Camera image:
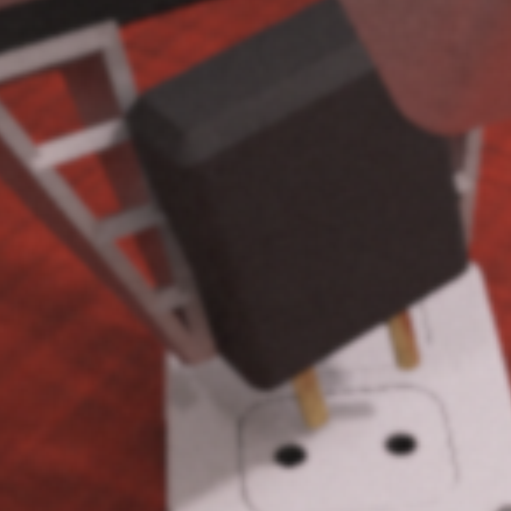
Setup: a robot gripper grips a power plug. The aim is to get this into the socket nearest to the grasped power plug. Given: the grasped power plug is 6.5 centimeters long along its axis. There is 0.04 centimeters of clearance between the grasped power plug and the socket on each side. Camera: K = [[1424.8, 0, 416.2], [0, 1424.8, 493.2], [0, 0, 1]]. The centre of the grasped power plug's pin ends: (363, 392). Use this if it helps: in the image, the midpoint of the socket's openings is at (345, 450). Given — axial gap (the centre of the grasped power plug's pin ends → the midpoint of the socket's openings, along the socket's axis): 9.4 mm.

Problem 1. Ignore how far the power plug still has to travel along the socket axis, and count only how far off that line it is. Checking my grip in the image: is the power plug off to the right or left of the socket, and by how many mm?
Right, 4 mm
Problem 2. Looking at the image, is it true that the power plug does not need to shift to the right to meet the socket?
Yes
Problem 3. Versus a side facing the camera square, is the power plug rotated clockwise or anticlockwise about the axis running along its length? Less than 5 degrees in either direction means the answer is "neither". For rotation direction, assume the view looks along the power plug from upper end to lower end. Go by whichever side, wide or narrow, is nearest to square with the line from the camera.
anticlockwise
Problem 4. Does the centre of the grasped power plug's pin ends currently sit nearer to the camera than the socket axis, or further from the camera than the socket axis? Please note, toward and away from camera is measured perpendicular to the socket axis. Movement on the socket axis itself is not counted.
further
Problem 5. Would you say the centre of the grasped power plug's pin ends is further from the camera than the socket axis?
yes
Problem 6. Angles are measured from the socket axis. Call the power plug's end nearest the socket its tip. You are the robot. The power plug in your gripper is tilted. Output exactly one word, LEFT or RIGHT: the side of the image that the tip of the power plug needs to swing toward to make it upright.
LEFT
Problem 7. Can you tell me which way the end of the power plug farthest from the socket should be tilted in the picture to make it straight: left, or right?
Right
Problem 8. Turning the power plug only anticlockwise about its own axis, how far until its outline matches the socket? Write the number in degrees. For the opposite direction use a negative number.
-28
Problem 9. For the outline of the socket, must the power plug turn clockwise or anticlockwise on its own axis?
clockwise
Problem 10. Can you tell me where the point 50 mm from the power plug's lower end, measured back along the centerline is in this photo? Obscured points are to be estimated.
(297, 145)
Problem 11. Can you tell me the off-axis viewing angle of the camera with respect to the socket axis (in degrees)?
44 degrees
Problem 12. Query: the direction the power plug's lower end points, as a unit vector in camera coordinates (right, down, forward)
[0.16, 0.65, 0.74]
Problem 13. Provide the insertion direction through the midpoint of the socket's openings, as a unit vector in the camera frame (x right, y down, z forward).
[0.01, 0.67, 0.74]
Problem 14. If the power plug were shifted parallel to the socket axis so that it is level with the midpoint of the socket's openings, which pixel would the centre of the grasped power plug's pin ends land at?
(365, 431)
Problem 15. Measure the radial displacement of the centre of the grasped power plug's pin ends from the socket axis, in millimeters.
6 mm
